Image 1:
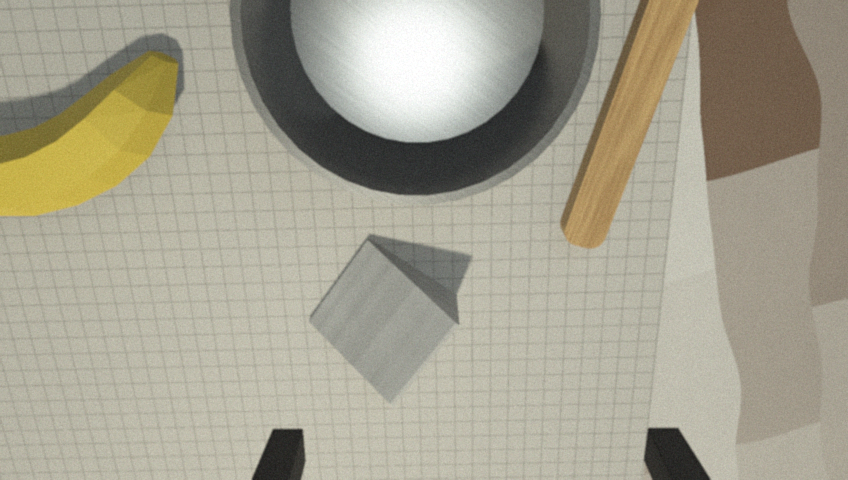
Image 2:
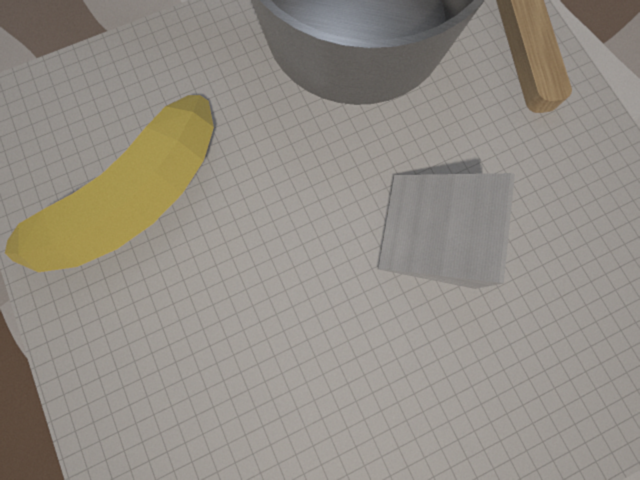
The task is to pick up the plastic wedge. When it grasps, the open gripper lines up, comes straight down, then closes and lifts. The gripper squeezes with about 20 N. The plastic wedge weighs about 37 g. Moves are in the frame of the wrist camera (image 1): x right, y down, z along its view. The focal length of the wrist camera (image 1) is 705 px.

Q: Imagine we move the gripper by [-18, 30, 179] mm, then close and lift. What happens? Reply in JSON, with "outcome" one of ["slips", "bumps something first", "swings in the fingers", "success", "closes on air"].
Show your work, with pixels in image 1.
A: Open fingertips: [331, 397] and [489, 397]
Their height above the table: 10 mm
Way in: clear.
Between the pads: nothing. They close 4 mm to the side of it.
Answer: {"outcome": "closes on air"}
